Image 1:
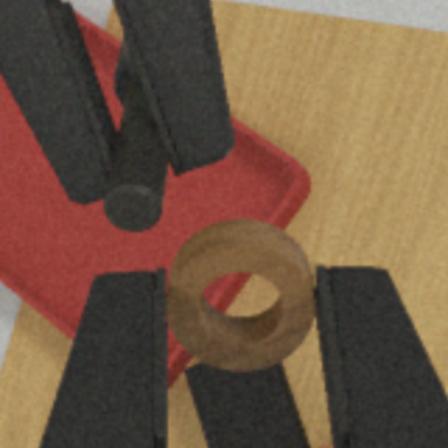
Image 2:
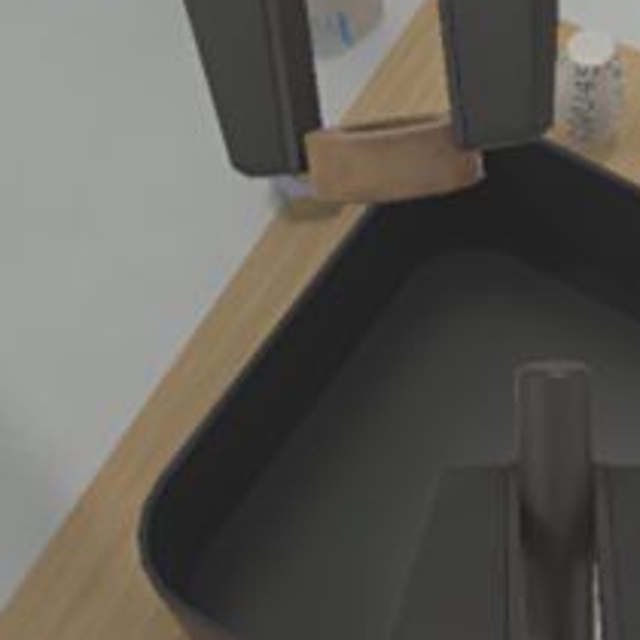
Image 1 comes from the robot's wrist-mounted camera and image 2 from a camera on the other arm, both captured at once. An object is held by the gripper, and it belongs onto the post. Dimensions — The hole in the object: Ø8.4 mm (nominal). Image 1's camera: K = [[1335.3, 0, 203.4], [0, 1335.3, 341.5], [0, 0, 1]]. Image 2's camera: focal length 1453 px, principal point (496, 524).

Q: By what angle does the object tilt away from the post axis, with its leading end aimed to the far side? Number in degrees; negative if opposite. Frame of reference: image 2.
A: 7.3
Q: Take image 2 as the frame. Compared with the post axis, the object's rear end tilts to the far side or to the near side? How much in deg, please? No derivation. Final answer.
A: Near side, 7.3°
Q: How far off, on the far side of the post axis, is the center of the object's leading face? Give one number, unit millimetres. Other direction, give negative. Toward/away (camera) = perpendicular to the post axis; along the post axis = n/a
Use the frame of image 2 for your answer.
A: 3
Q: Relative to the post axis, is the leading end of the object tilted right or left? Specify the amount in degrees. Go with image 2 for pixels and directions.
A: Right, 5.1°
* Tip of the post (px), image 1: (132, 211)
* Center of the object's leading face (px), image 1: (241, 281)
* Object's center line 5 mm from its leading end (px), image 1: (240, 307)
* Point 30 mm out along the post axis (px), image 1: (100, 395)
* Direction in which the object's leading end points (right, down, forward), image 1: [0.04, -0.54, 0.84]
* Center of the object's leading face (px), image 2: (398, 188)
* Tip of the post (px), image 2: (553, 365)
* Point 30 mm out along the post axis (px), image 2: (545, 3)
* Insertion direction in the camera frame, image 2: [0.03, 0.97, 0.24]
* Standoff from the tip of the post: 15 mm
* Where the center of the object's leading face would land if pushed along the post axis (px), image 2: (407, 366)
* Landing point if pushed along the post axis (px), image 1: (246, 194)
